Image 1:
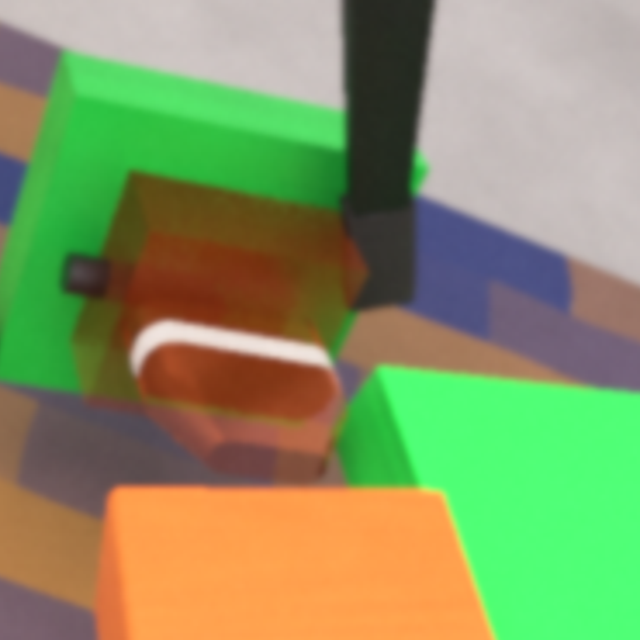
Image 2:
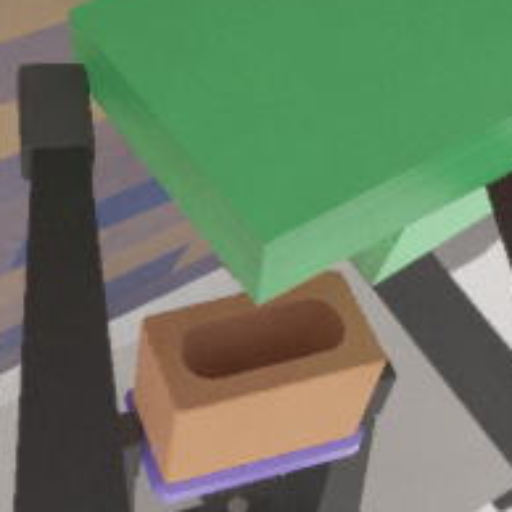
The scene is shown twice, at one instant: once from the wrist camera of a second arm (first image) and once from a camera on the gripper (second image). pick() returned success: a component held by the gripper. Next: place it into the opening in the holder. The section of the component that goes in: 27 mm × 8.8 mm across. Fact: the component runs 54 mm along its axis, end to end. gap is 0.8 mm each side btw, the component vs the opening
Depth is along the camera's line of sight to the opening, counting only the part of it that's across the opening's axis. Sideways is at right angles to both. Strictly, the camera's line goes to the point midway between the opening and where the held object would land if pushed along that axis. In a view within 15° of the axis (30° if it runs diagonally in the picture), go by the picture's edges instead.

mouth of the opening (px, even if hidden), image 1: (263, 552)
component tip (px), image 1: (267, 463)
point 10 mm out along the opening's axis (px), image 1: (250, 496)
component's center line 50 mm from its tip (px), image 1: (189, 246)
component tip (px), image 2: (294, 272)
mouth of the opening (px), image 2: (262, 338)
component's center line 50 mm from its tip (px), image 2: (327, 56)
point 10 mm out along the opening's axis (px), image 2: (270, 306)
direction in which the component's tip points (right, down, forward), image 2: [0.12, 0.64, 0.76]
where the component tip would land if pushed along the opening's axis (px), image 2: (278, 328)
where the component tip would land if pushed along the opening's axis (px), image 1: (290, 559)

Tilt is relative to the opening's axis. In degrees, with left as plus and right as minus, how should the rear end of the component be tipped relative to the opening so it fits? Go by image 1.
-4°

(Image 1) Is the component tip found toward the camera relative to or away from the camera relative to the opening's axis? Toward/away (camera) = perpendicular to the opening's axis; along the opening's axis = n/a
away

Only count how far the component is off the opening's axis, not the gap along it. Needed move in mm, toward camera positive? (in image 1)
2 mm

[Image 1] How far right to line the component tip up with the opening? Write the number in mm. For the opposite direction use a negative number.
-3

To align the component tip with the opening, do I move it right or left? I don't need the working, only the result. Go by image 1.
left

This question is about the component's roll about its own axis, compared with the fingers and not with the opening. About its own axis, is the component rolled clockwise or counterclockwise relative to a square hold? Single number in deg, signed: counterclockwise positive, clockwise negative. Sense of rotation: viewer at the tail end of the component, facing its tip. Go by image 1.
26

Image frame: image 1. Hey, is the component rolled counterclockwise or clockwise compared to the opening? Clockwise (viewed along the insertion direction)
counterclockwise

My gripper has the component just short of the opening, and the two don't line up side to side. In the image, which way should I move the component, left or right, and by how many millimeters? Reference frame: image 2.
Left, 2 mm

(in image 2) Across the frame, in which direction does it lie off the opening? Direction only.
right
